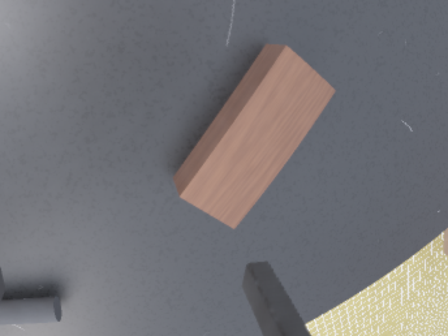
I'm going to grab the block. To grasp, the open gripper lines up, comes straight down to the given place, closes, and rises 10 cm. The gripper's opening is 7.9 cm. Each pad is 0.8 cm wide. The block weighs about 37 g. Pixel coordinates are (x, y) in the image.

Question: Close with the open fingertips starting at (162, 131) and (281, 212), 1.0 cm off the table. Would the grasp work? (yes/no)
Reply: yes
